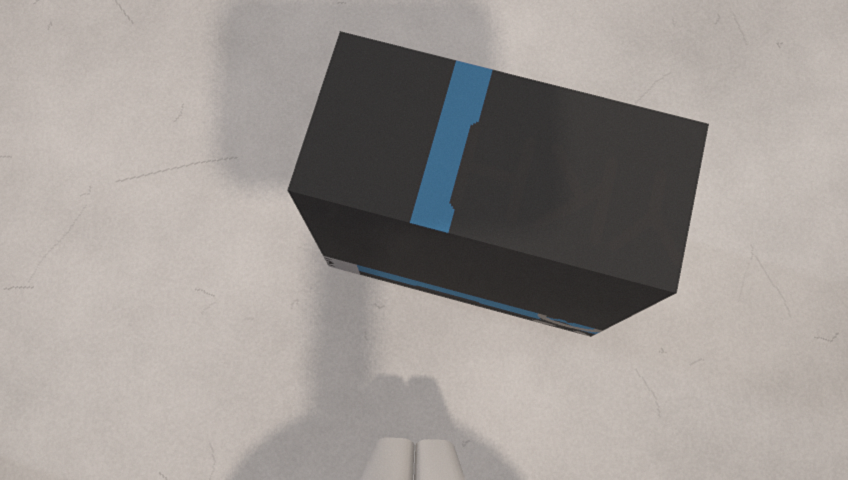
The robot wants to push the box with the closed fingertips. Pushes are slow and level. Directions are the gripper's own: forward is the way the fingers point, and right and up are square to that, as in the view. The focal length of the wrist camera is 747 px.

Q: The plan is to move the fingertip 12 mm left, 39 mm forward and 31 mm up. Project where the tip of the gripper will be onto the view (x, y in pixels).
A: [370, 213]

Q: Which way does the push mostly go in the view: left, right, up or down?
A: up

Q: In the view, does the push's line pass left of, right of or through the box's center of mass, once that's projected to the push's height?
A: Left of it

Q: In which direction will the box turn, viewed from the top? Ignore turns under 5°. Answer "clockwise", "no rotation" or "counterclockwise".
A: clockwise

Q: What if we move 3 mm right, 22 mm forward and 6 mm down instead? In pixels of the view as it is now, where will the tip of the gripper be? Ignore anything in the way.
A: [432, 397]

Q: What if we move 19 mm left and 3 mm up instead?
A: [318, 446]

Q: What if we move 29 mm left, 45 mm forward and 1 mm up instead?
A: [303, 299]
